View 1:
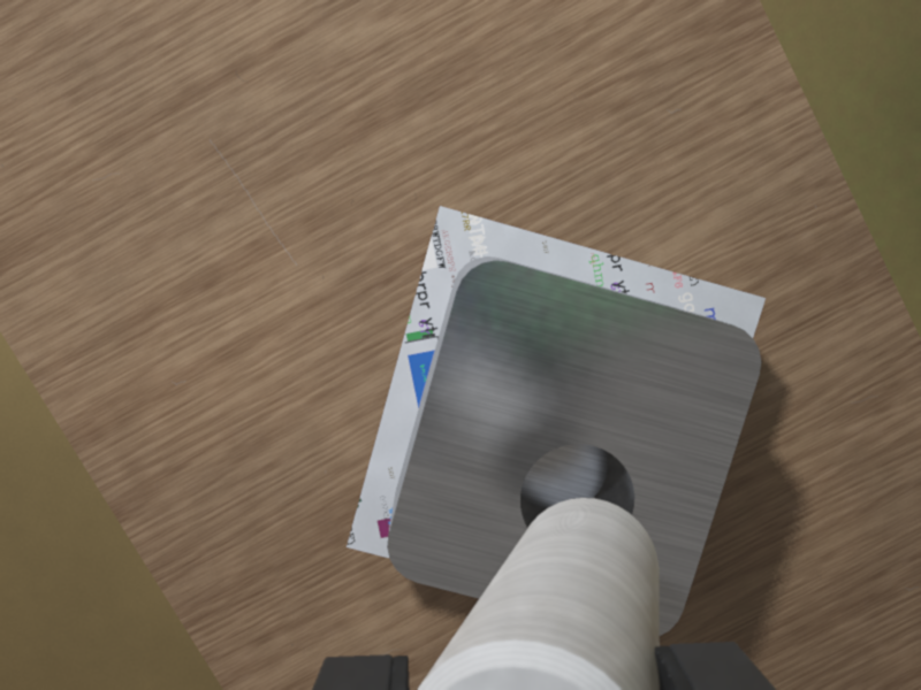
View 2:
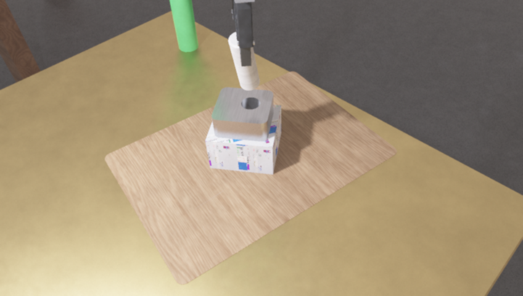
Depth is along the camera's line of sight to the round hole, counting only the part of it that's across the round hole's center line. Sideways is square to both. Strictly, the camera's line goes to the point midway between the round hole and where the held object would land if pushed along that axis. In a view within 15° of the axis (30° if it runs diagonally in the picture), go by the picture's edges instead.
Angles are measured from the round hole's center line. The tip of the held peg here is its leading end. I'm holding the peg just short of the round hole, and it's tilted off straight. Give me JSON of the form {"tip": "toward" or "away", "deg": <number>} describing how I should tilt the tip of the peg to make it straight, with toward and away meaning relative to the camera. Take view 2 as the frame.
{"tip": "toward", "deg": 14}
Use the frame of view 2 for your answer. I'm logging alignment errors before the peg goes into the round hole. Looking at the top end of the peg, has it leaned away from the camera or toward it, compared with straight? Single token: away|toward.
toward
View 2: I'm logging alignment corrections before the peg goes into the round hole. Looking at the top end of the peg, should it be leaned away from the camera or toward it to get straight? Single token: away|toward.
away
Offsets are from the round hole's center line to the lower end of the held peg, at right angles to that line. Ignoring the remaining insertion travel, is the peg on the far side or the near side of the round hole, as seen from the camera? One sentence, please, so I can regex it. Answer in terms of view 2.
It is on the near side.
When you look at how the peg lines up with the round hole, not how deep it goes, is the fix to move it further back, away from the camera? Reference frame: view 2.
Yes
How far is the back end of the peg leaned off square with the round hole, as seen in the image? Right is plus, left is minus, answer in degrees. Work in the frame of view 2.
-6°
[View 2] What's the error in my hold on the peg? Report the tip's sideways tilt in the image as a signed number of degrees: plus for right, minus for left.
6°
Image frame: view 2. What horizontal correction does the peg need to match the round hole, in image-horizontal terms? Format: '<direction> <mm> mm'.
left 1.3 mm
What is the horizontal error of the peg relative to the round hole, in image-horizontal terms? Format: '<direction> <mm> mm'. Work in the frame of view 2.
right 1.3 mm
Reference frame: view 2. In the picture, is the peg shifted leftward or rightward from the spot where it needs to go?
It's shifted rightward.
